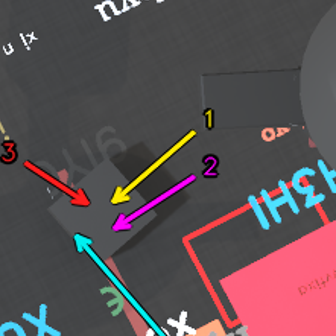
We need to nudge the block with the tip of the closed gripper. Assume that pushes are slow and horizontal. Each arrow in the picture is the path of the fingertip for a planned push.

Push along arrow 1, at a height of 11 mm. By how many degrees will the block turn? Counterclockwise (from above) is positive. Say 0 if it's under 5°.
0
